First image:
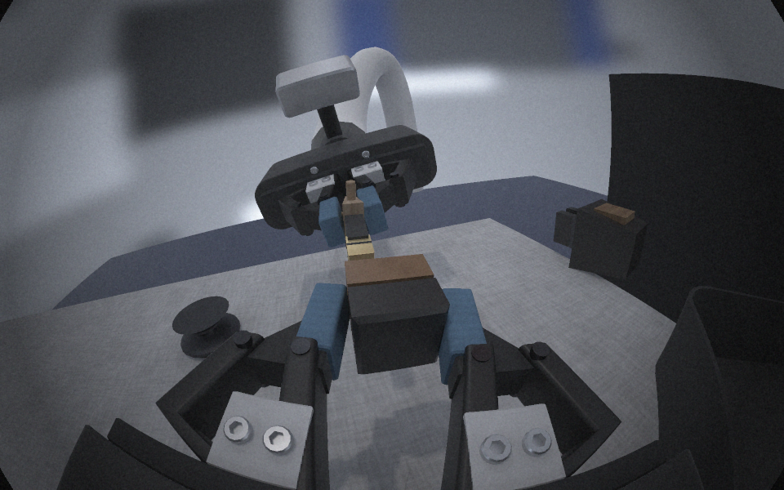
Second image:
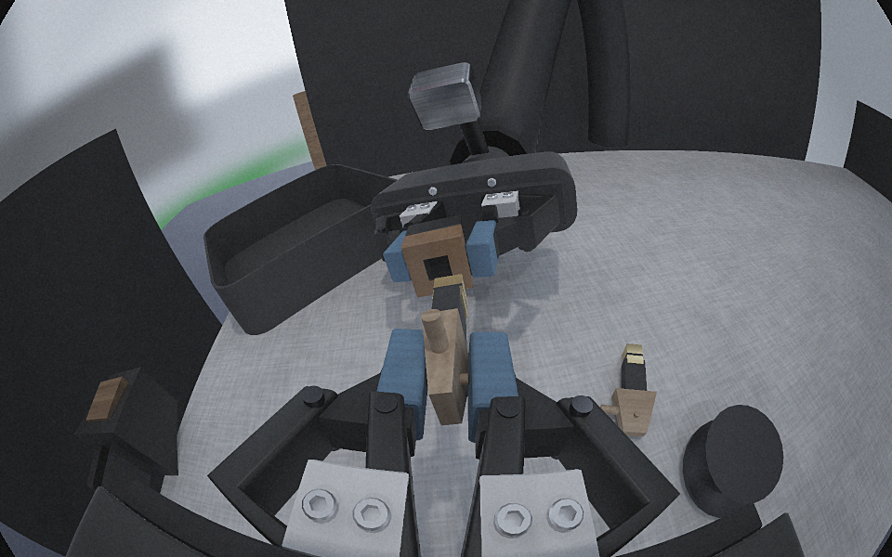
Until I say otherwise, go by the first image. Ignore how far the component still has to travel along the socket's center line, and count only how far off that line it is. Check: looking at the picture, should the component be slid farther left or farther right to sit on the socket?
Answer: Farther right
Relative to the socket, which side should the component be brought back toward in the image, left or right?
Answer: Right
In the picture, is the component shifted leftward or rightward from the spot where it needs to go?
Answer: It's shifted leftward.
